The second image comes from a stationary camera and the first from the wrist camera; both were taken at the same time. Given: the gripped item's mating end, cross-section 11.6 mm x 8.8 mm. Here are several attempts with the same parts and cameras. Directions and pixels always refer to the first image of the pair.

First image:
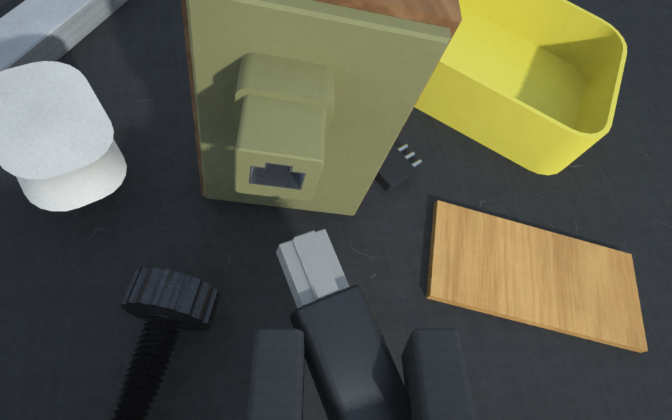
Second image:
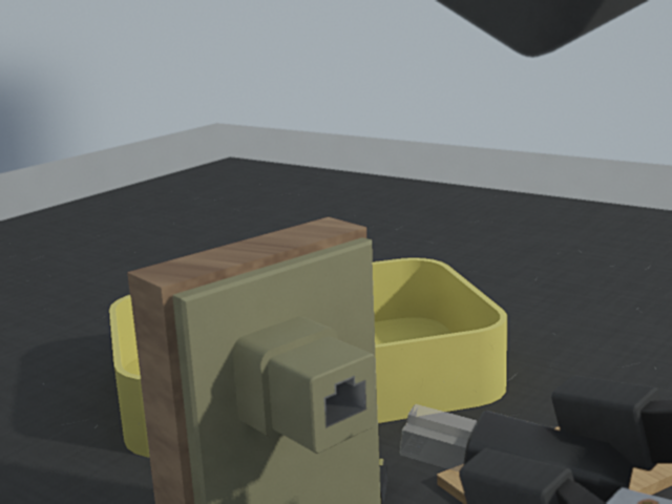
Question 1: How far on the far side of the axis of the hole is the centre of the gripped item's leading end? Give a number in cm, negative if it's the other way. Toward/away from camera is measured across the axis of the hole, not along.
0.49
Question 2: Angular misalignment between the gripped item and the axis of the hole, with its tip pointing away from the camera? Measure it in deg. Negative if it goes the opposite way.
-10.5
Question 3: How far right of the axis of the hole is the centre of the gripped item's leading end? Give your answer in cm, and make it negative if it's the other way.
0.67
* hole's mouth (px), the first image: (276, 178)

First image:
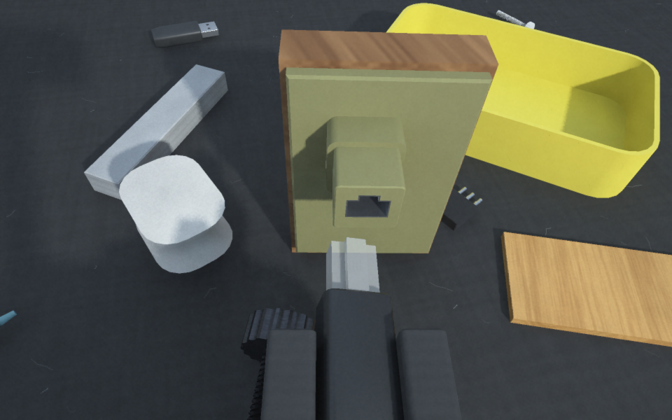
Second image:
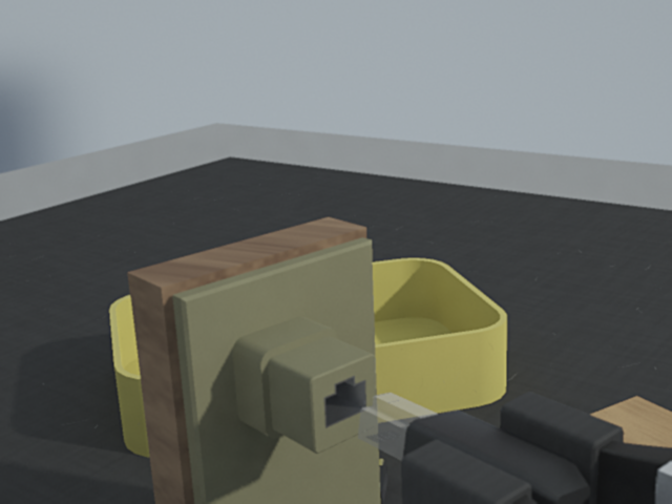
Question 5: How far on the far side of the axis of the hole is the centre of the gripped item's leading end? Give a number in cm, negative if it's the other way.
-0.58
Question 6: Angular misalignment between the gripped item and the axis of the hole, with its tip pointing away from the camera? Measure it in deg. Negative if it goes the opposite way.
0.0
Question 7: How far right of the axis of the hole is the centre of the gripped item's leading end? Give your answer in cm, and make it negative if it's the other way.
-0.54
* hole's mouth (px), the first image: (367, 208)

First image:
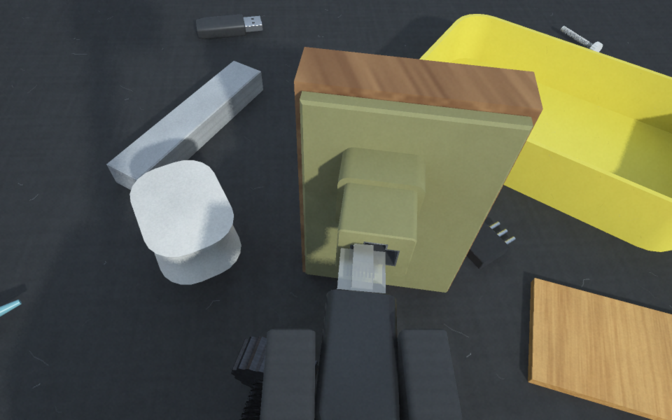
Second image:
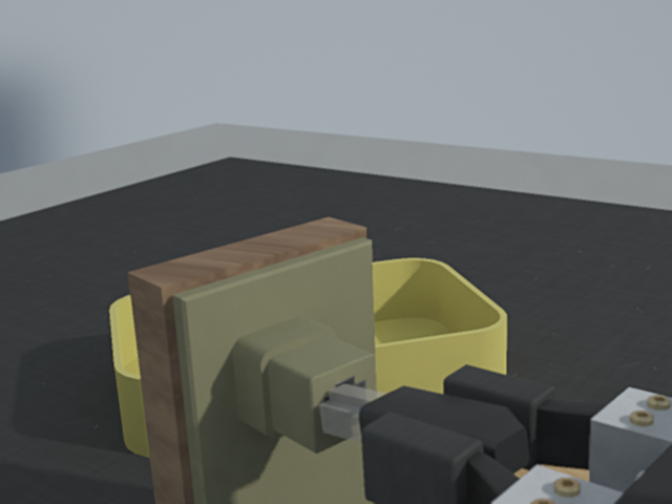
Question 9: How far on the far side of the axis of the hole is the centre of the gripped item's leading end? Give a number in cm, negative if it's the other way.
-0.01
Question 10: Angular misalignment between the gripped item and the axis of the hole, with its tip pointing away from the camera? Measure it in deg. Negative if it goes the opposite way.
8.2
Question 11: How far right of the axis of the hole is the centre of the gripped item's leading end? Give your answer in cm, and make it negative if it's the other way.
-0.30
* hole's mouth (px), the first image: (373, 255)

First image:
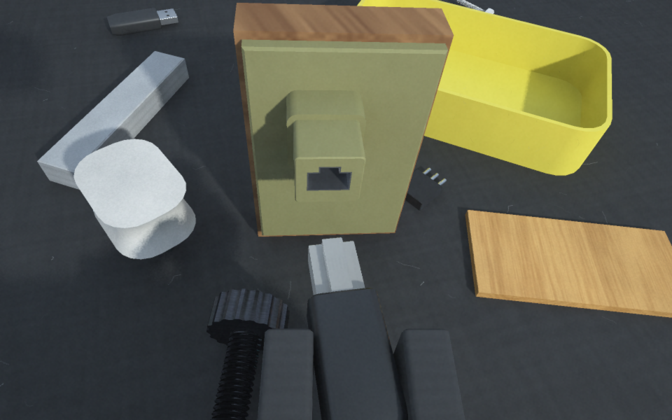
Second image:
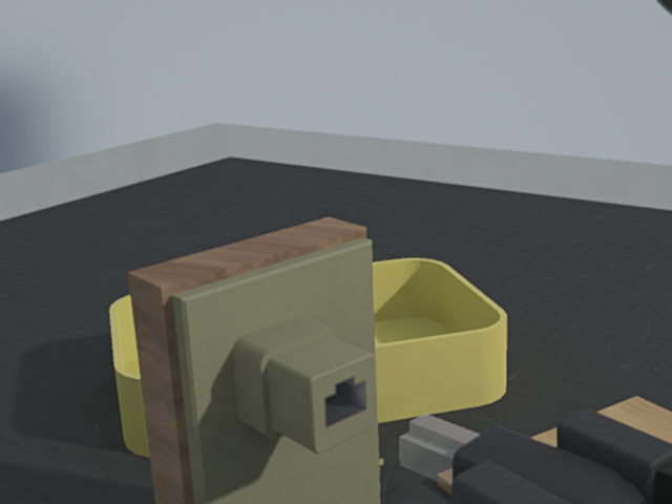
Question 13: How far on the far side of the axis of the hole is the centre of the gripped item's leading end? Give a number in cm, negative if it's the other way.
-0.07
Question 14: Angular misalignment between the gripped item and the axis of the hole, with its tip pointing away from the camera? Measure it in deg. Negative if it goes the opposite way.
-0.8
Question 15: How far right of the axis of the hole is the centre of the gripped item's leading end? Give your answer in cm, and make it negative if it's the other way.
-0.13
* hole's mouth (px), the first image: (328, 181)

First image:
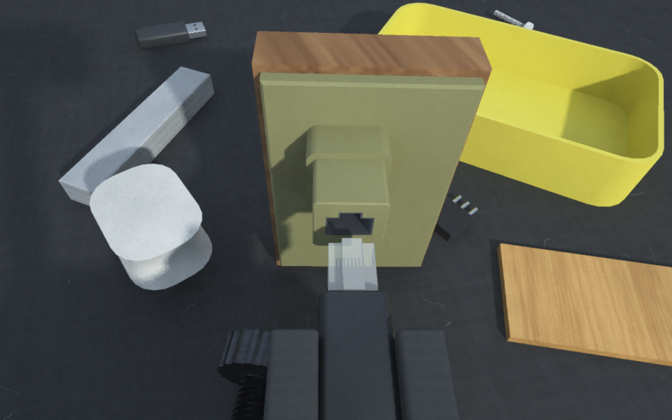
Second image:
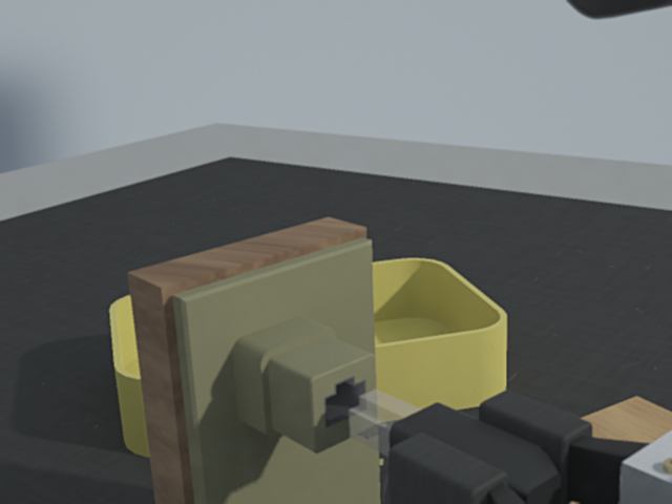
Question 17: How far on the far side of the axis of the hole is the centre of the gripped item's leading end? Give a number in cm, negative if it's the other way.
0.00
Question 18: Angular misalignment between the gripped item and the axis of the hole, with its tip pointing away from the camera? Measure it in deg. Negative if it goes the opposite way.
0.0
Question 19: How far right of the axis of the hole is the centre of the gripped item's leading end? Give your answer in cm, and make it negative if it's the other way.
0.00
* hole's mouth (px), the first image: (349, 226)
